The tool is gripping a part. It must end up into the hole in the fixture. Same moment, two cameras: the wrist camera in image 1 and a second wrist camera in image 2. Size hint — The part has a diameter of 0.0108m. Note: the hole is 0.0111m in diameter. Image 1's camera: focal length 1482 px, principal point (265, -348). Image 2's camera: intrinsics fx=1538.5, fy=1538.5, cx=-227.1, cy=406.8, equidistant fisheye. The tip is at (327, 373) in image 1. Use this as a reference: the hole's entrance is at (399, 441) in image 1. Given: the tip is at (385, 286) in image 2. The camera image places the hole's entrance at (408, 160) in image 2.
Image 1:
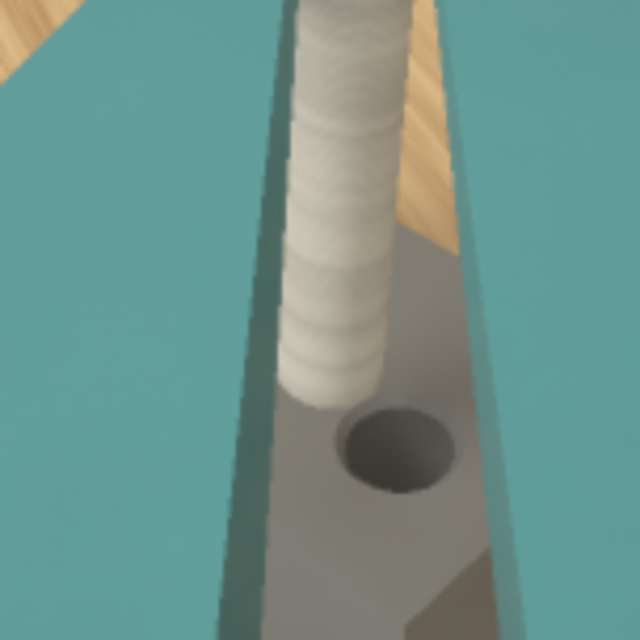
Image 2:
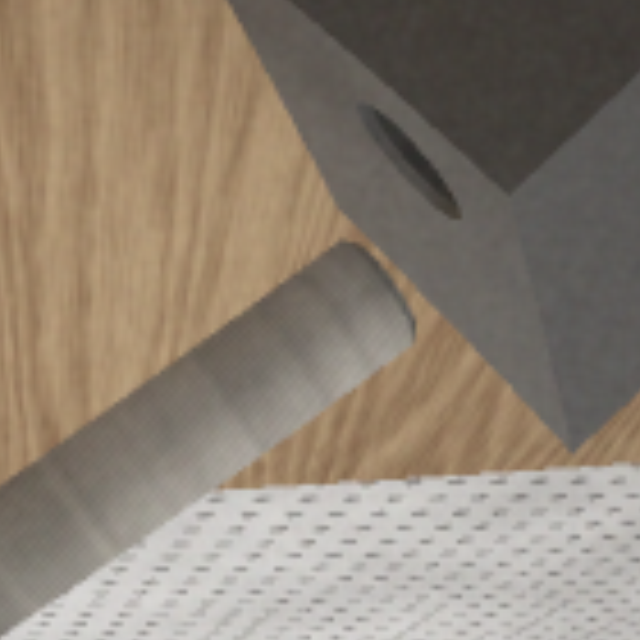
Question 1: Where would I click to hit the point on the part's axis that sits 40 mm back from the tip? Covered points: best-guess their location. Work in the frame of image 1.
(352, 22)

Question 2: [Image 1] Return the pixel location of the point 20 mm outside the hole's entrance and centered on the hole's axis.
(392, 272)

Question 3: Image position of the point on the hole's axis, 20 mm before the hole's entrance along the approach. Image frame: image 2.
(234, 316)

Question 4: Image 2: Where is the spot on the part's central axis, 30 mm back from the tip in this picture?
(100, 491)

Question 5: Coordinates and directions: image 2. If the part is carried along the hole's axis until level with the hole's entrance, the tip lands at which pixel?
(455, 222)

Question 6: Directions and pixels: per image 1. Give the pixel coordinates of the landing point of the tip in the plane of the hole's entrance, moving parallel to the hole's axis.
(331, 442)

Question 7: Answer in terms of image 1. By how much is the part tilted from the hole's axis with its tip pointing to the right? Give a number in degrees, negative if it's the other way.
-6

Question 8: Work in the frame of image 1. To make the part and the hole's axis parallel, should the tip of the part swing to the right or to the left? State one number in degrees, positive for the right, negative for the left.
6

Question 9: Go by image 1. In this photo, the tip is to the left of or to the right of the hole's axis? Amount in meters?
left, 0.0068 m

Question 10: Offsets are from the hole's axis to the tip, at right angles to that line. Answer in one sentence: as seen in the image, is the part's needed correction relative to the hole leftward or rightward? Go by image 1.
Its needed correction is rightward.

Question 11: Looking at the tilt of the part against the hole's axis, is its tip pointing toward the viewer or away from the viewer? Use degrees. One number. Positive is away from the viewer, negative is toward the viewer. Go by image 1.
2

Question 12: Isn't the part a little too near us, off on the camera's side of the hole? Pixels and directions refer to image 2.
No

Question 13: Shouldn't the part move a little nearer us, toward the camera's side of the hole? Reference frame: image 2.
Yes
